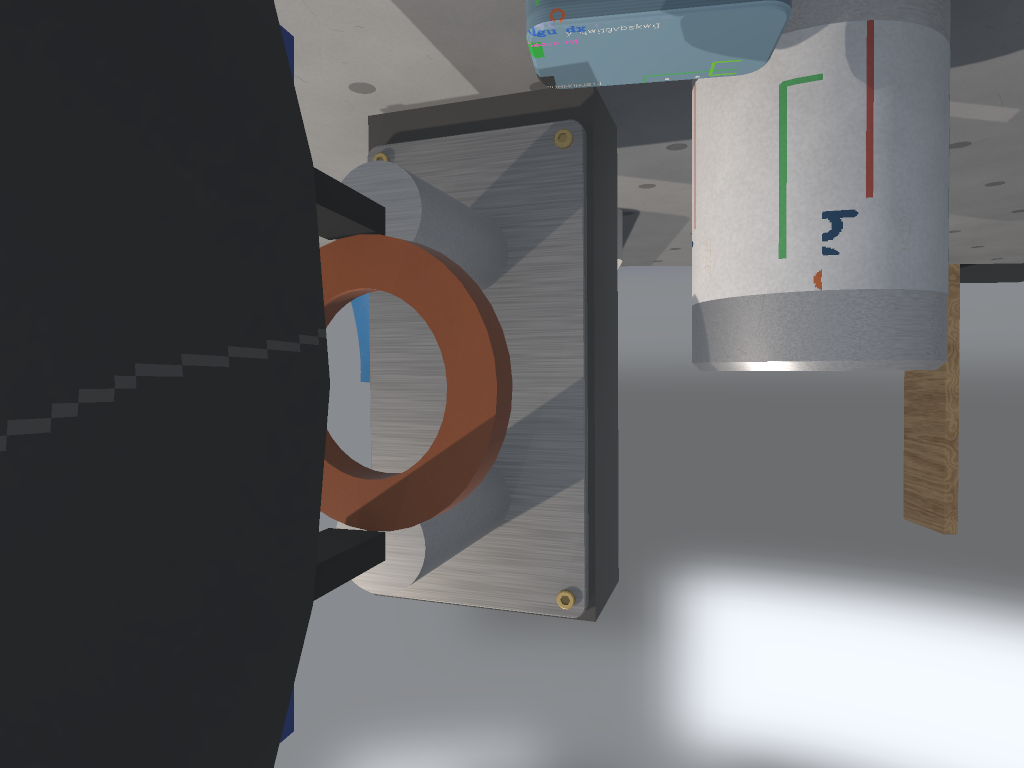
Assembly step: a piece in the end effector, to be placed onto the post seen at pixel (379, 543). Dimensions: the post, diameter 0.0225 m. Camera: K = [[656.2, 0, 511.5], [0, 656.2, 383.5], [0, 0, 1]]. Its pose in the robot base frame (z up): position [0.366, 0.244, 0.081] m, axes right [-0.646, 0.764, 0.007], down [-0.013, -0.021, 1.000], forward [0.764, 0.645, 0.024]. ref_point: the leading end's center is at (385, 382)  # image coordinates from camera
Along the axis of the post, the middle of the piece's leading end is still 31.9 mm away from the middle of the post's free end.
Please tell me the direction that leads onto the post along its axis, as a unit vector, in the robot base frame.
[0.51, 0.86, 0.00]
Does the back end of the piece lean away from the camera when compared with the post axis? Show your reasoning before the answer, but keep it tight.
If it were straight, the piece would be seen about 30° from end-on
It's seen about 36° from end-on
Its back end leans 36 - 30 = 6° away from the camera, so its leading end points toward the camera
Answer: Yes
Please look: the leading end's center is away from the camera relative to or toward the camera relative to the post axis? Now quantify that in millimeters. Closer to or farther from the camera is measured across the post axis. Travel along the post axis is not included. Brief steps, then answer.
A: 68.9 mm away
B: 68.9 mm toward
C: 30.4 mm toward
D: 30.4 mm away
Leading end at (385, 382), post at (379, 543)
Gap along the axis ≈ 31.9 mm
Pushed straight on, it lands at (463, 379)
Its miss has a component of 126.9 px toward the camera
Scale that way ≈ 4.18 px/mm
Offset = 126.9 / 4.18 = 30.4 mm
Answer: C
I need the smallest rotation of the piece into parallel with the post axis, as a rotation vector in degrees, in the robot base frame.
[2, -1, -6]
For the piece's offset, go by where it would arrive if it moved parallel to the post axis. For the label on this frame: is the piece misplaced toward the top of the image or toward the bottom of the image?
Top
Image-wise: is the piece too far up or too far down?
Too far up
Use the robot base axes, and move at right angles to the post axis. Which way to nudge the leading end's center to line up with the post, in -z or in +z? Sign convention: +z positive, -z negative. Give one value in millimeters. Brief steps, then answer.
Move down in the image ≈ 28.3 mm, along [-0.26, 0.15, 0.95]
Move away from the camera ≈ 30.3 mm, along [0.82, -0.49, 0.30]
z: 28.3 × 0.95 + 30.3 × 0.3 = 36.0 mm
Answer: 36.0
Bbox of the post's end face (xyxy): [335, 492, 424, 594]
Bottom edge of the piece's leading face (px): (425, 519)
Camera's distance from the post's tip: 15.1 cm
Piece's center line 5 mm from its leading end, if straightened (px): (368, 383)
